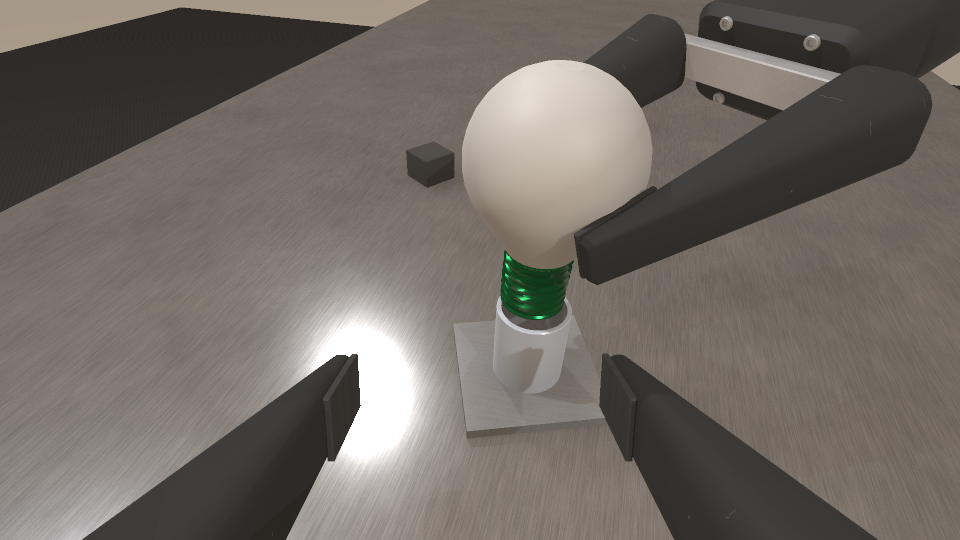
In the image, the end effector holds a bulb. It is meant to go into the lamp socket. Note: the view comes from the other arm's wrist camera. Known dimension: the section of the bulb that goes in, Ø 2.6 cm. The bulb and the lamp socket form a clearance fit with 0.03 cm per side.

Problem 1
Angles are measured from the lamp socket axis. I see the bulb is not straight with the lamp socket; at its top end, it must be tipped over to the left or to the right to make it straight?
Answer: It must be tipped to the left.
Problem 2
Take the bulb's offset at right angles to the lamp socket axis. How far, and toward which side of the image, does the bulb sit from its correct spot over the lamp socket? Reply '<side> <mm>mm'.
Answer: left 1.4mm
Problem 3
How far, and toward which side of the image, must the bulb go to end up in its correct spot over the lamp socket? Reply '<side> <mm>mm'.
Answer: right 1.4mm
